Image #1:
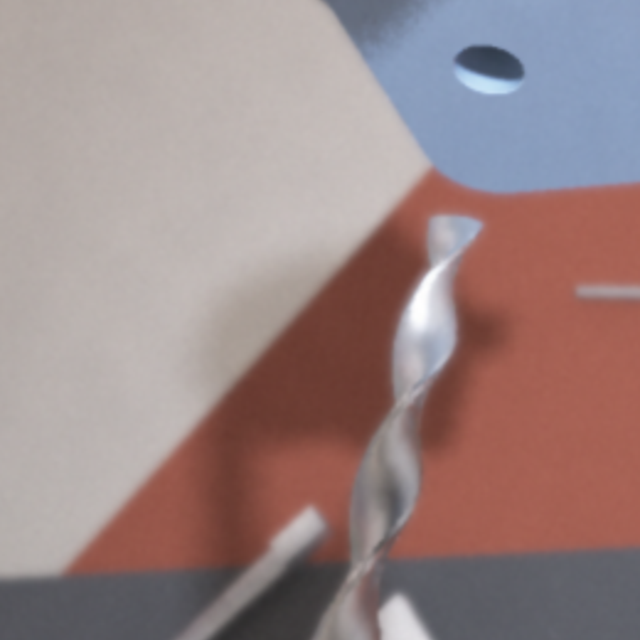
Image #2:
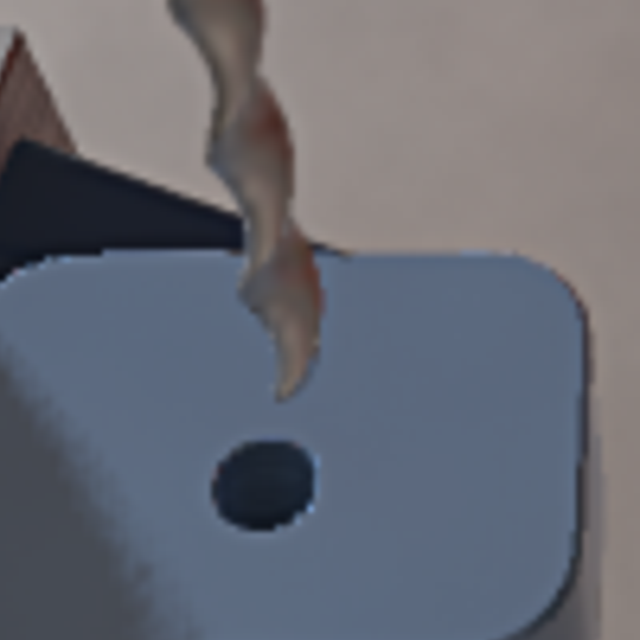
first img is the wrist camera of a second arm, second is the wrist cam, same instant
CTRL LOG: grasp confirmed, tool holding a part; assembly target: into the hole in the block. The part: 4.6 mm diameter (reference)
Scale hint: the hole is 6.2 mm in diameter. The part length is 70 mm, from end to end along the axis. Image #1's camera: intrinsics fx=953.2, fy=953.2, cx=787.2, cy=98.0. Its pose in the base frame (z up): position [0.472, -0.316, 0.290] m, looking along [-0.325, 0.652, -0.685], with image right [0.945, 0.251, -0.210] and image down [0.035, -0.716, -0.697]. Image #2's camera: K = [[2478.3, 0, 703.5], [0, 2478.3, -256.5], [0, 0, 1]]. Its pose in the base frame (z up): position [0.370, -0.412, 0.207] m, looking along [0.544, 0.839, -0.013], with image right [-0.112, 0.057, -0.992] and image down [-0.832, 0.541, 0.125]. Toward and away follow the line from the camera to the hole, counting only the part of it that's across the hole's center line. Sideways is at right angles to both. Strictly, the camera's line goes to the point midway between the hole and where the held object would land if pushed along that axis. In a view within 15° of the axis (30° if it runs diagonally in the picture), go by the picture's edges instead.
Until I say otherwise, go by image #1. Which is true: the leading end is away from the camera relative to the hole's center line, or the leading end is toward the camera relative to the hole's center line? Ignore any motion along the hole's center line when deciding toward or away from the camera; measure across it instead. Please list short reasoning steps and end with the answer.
Image #1: leading end at [456, 222], hole at [489, 70]
Image #2: leading end at [296, 368], hole at [266, 483]
Let g be the gap along the axis, d the offset away from image #1's camera, and s the offset to the right in image #1
s ≈ 0.6 mm
In image #1 it looks 13.4 mm out along the axis: 0.75 g + 0.66 d = 13.4
In image #2 it looks 5.5 mm out along the axis: 0.55 g - 0.63 d + 0.55 s = 5.5
Solving: g = 14.2 mm, d = 4.2 mm
So: away
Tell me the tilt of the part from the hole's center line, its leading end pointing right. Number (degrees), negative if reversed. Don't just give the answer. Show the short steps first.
Leading end at [456, 222]
20 mm back along its center line: [396, 453]
If it were straight, that would be at [396, 453]
The difference has a component of 0.0 px right
At about 14.62 px/mm, that's 0.0 / 14.62 = 0.0 mm
Its back end leans asin(0.0 / 20) = 0° that way
So: 0
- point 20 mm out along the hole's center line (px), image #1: [440, 254]
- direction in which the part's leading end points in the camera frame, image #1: [-0.02, -0.75, 0.67]
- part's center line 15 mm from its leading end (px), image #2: [259, 203]
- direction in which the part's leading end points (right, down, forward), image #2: [0.02, 0.74, 0.67]
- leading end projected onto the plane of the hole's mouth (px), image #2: [326, 504]
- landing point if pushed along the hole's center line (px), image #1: [488, 99]
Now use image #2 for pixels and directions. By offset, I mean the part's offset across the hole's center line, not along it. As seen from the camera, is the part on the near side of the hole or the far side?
near
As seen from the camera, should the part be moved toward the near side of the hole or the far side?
far
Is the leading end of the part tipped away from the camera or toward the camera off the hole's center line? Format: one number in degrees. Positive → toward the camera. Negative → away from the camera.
0
